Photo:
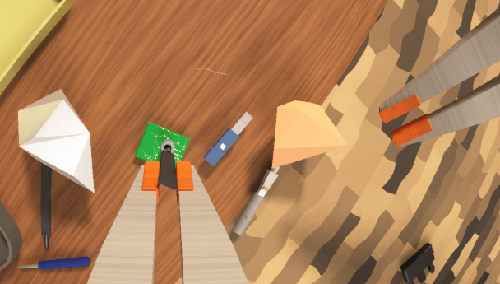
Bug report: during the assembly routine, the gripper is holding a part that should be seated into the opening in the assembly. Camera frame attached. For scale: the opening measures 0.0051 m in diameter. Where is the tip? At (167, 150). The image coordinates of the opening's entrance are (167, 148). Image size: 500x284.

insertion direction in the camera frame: [0.00, -0.10, 0.99]
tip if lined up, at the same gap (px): (167, 150)
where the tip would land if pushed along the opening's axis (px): (167, 148)
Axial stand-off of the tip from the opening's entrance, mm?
Unclear from nearly end-on: probably 0 to 20 mm. A look from the side would help.
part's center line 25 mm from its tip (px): (167, 158)
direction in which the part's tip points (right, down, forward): [0.00, -0.10, 0.99]
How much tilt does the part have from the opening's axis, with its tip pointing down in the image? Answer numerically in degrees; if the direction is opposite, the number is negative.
0.0
